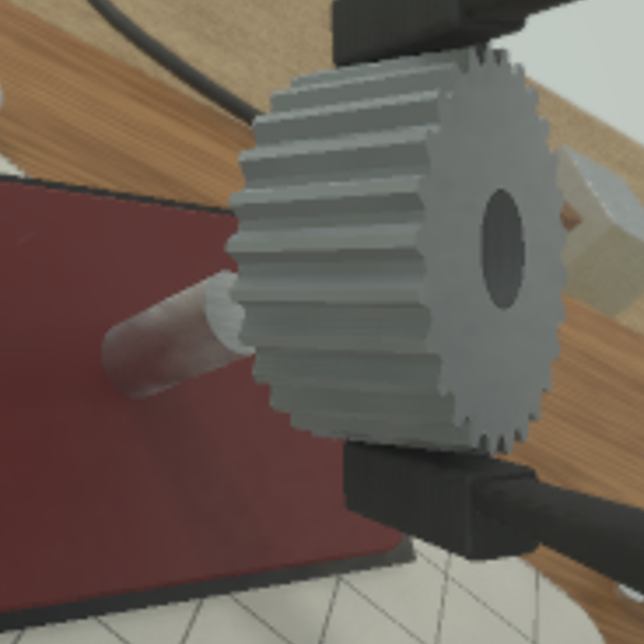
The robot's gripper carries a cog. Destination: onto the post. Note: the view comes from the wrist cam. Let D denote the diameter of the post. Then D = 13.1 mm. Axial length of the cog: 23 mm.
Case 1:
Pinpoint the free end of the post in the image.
(237, 312)
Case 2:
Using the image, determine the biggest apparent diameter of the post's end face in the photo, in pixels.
88 px
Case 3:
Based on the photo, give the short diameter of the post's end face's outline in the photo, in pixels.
58 px
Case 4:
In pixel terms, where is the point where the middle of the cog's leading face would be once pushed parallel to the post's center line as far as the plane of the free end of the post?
(234, 299)
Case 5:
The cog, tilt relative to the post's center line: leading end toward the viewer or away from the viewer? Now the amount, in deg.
toward, 4.1°
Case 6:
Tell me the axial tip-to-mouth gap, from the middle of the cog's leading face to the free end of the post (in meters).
0.019 m
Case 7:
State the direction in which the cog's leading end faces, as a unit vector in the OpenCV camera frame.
[-0.74, 0.02, 0.68]
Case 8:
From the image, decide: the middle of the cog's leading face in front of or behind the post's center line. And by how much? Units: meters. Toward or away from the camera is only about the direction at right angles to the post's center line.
behind, 0.001 m
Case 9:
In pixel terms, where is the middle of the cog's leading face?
(330, 254)
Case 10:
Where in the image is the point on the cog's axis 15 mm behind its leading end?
(438, 251)
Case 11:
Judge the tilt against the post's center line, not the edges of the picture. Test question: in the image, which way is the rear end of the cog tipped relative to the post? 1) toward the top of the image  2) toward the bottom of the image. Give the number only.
2
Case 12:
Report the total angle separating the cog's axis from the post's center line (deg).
21.5°
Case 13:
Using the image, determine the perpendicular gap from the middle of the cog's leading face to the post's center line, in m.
0.002 m
